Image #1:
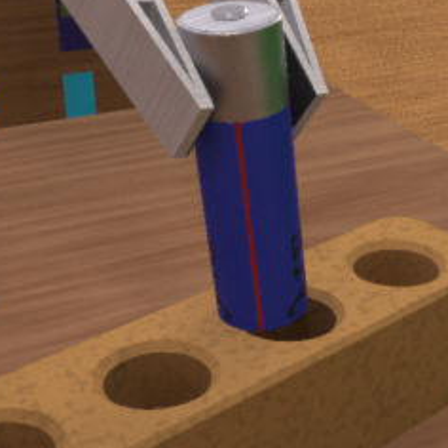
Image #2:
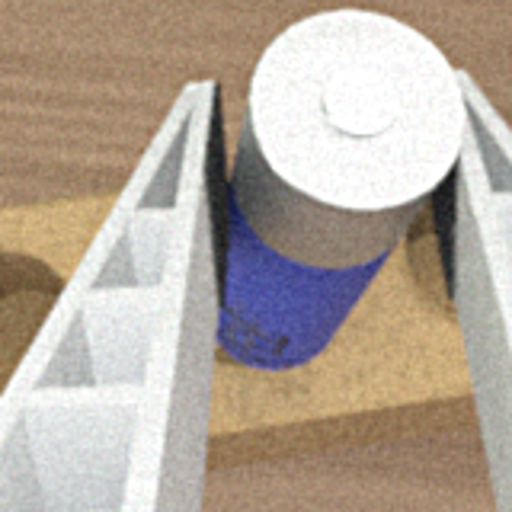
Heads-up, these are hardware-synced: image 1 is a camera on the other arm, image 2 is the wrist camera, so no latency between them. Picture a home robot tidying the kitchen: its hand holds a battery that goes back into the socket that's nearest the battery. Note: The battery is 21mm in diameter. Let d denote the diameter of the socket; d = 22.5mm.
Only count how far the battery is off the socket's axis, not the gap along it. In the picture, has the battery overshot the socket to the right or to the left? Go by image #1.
It has overshot to the left.

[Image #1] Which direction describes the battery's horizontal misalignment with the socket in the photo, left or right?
Left

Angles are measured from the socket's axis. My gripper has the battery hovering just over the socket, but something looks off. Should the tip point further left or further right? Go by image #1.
Further left.

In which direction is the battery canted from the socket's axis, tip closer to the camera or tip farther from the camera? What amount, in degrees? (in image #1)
2.9 deg farther
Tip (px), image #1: (263, 306)
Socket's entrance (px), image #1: (289, 311)
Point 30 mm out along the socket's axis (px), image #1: (289, 195)
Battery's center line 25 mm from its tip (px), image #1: (252, 212)
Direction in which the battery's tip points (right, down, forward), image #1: [0.02, 0.86, 0.51]
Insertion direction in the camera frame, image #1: [-0.06, 0.89, 0.45]
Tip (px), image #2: (273, 302)
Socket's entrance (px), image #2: (242, 281)
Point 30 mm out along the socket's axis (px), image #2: (240, 213)
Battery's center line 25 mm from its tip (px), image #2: (295, 251)
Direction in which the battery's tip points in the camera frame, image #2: [-0.14, 0.38, 0.91]
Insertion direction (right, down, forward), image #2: [-0.04, 0.39, 0.92]
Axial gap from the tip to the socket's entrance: 1 mm
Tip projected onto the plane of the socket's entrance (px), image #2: (273, 304)
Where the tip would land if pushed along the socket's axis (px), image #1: (263, 310)
